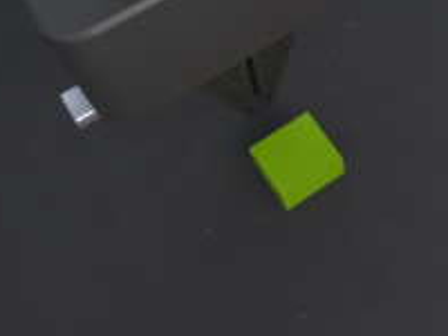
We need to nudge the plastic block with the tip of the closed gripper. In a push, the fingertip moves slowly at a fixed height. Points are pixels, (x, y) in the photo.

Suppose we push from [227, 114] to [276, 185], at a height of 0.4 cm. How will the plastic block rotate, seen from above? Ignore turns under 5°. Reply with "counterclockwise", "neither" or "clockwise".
counterclockwise
